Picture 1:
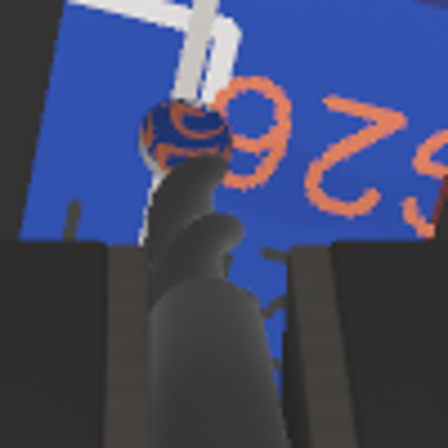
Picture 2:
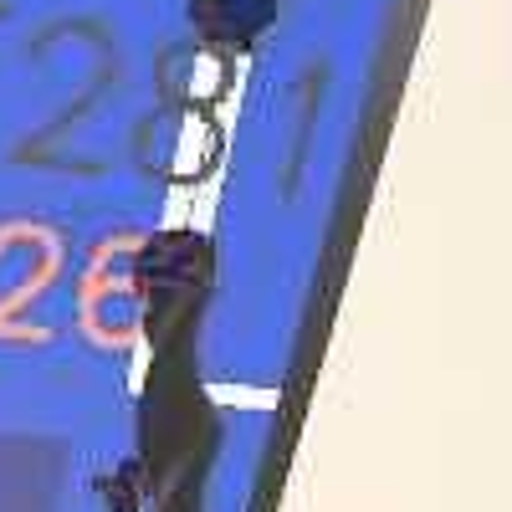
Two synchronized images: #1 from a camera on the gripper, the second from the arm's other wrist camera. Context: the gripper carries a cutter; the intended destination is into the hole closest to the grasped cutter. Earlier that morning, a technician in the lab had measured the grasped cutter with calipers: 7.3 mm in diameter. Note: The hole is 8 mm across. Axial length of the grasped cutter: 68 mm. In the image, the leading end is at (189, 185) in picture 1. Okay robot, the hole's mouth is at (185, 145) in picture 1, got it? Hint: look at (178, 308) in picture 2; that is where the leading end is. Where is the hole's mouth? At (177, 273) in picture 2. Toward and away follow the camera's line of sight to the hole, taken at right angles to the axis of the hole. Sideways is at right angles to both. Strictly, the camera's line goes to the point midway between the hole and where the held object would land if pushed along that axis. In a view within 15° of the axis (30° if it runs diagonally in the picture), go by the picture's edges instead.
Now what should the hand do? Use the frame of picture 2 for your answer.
Tilt the cutter's back end 13 deg right and 7 deg toward the camera, pivoting on its leading end. Shift the cutter 1.1 mm right and 0.8 mm away from the camera. Then guide it straight in.

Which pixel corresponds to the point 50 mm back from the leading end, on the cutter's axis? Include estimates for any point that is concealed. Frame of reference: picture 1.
(212, 398)

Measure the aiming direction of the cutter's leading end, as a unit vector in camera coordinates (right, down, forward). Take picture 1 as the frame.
[0.00, -0.35, 0.94]

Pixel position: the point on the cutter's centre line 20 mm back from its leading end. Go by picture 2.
(183, 474)

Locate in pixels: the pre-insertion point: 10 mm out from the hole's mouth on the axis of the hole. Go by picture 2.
(200, 326)

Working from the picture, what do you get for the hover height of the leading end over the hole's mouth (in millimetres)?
7.1 mm

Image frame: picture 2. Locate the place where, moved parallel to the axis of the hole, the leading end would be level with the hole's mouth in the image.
(163, 271)

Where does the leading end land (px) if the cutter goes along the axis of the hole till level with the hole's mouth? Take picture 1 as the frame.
(200, 149)
